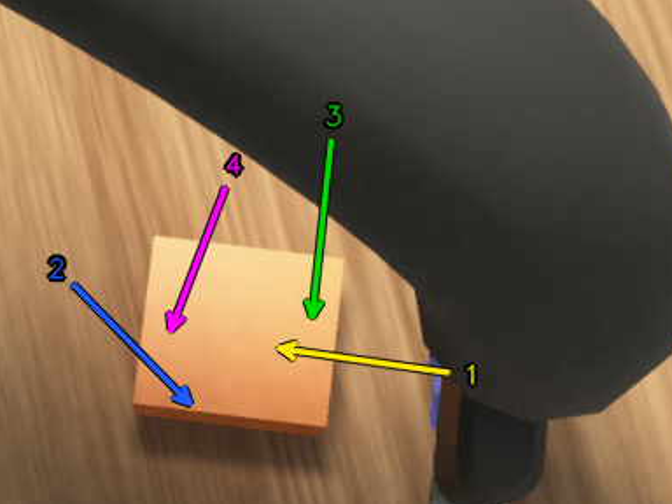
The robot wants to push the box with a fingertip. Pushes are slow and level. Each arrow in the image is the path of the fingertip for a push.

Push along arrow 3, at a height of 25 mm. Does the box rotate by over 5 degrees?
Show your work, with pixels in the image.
The push goes from (331, 141) to (312, 316).
In the image, it goes mostly down.
The center of mass is at (237, 337).
The push's line passes right of the center of mass.
Pushing down, right of the center of mass, turns it clockwise.
Answer: Yes
